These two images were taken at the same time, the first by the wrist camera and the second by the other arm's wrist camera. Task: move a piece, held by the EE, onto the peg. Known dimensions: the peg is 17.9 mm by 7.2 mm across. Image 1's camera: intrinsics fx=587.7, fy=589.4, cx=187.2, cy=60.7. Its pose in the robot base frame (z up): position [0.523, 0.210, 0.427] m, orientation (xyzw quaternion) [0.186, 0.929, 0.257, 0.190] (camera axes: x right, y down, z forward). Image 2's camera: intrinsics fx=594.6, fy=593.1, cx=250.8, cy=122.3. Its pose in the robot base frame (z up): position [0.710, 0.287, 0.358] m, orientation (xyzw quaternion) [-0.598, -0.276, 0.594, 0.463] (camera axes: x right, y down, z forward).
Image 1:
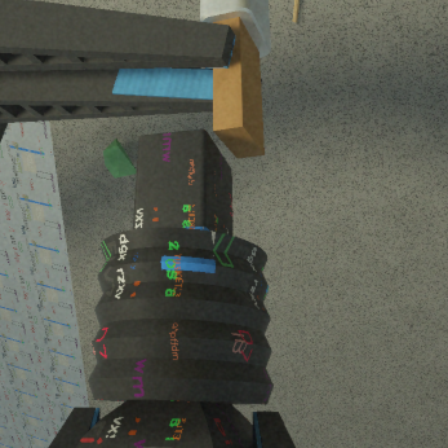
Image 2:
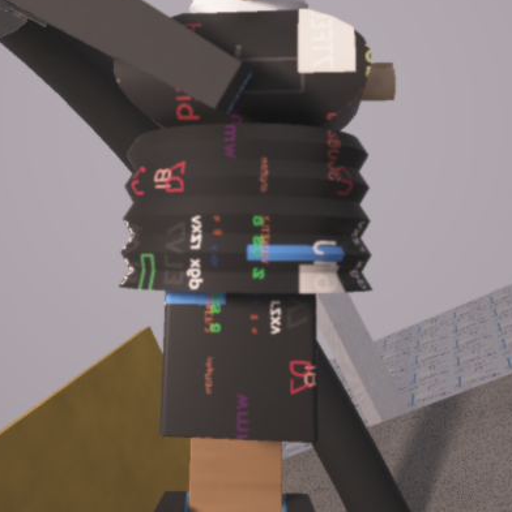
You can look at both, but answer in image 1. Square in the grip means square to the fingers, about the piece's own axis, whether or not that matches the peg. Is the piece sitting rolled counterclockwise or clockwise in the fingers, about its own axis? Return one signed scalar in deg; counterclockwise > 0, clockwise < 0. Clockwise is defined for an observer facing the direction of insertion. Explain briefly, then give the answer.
Across its leading end, its midline runs from [156, 156] to [220, 150]
Square in the fingers, that would run from [154, 153] to [221, 154]
So it's rolled about 16° counterclockwise
Final answer: 16

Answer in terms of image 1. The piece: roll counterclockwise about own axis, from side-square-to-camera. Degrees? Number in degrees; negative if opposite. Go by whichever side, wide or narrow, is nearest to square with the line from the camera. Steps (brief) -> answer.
Across its leading end, its midline runs from [156, 156] to [220, 150]
Square to the camera, that would run from [154, 152] to [221, 154]
So it's rolled about 17° counterclockwise
Final answer: 17

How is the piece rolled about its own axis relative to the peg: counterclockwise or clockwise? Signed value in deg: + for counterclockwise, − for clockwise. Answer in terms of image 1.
-5

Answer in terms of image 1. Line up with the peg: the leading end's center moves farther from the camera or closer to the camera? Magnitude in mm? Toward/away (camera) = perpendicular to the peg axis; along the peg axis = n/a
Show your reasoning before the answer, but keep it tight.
Image 1: leading end at [188, 153], peg at [240, 143]
Image 2: leading end at [242, 426], peg at [237, 409]
Let g be the gap along the axis, d the offset away from image 1's camera, and s the offset to the right in image 1
s ≈ -12.5 mm
In image 1 it looks 2.2 mm out along the axis: 0.92 g + 0.39 d + 0.02 s = 2.2
In image 2 it looks 1.0 mm across the axis (right is positive): 0.93 d + 0.37 s = 1.0
Solving: g = 0.1 mm, d = 6.0 mm
Final answer: Closer, 6.0 mm
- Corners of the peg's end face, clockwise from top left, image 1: [212, 130], [243, 126], [264, 155], [237, 158]
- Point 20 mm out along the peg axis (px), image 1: [242, 228]
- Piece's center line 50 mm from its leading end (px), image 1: [183, 386]
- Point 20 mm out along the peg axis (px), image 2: [239, 306]
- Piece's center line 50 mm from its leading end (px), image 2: [246, 155]
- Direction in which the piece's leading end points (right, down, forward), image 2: [-0.01, 0.97, -0.22]
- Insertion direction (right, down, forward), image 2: [-0.01, 0.97, -0.22]
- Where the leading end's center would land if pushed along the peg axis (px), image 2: [242, 427]
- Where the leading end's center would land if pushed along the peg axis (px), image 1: [188, 153]

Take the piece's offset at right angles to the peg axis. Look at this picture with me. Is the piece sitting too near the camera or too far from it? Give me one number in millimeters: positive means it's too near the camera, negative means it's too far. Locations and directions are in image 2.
+13.8 mm

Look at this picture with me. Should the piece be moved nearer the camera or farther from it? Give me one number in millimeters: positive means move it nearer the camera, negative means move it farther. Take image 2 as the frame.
-13.8 mm
